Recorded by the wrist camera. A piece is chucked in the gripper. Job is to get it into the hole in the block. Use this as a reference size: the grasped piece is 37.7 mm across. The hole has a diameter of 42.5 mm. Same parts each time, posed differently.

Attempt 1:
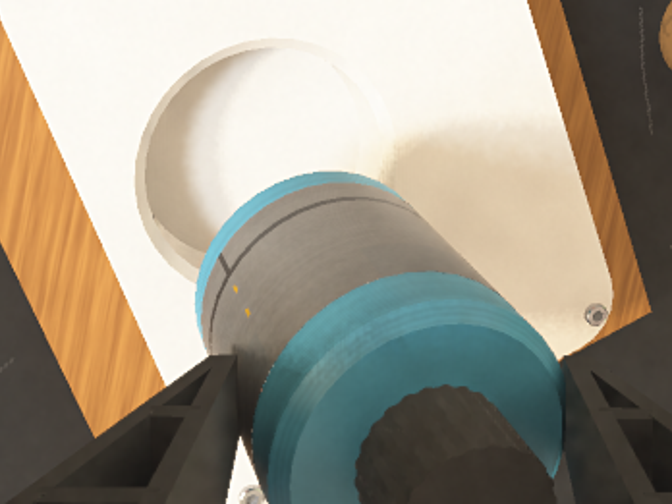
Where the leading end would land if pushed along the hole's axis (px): (274, 230)

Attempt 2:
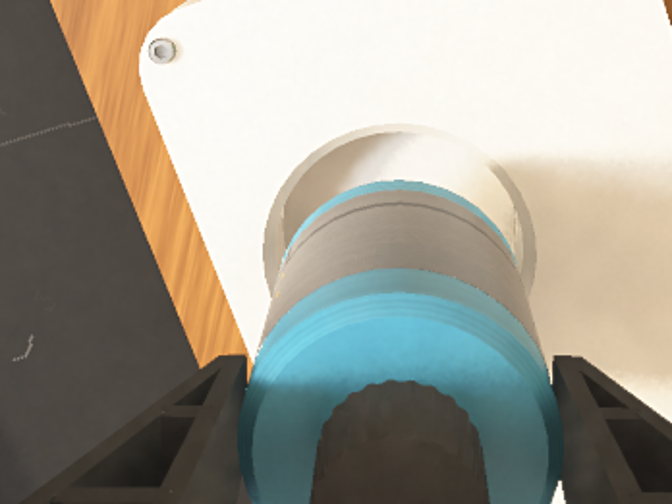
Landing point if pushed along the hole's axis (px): (398, 256)

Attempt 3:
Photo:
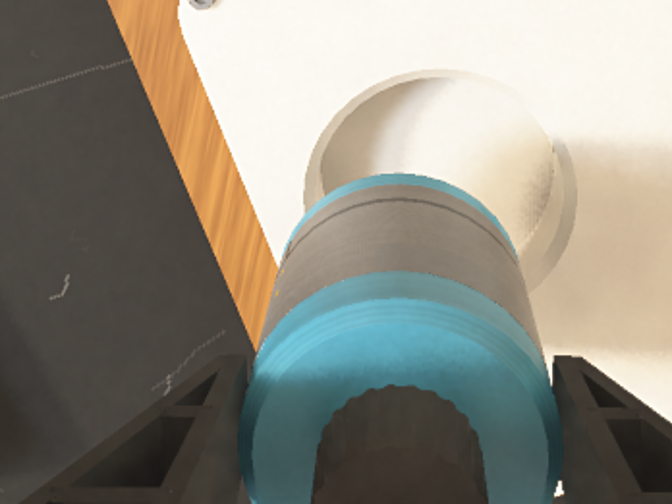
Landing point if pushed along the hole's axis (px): (399, 236)

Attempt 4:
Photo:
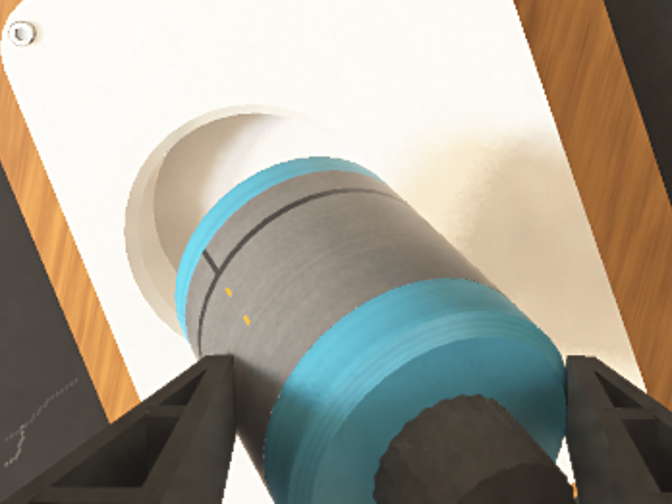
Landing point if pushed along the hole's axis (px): (304, 217)

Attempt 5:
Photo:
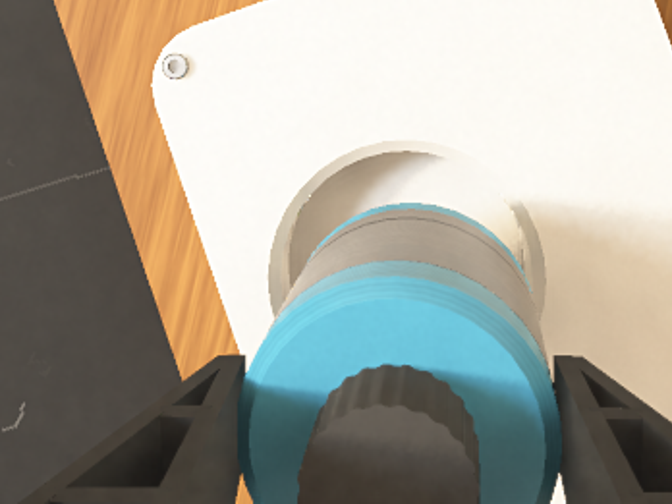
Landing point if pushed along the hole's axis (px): (412, 303)

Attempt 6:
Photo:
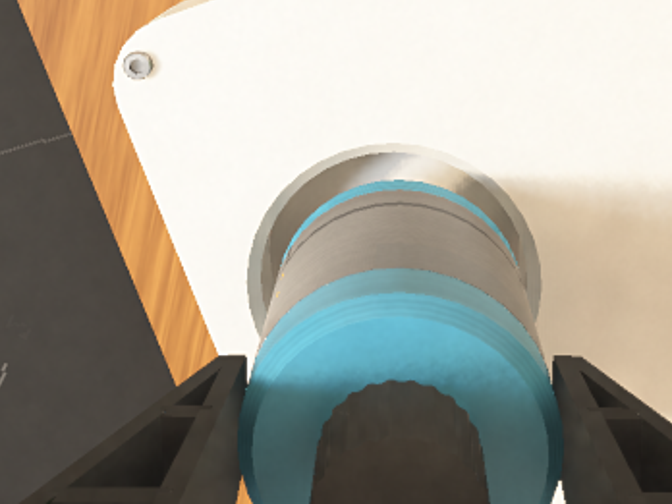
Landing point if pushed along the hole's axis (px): (398, 286)
